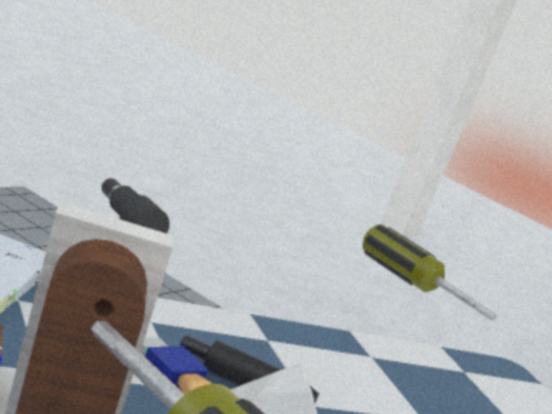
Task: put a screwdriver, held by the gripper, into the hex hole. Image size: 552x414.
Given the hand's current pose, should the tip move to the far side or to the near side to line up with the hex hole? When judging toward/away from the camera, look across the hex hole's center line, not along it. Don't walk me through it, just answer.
Near side
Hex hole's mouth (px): [103, 309]
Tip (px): [99, 327]
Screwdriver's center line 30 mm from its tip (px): [169, 394]
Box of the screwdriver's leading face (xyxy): [91, 320, 107, 335]
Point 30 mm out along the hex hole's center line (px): [92, 370]
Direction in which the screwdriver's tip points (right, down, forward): [-0.60, -0.49, 0.63]
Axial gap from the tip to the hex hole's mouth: 5 mm
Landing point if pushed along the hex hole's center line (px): [100, 318]
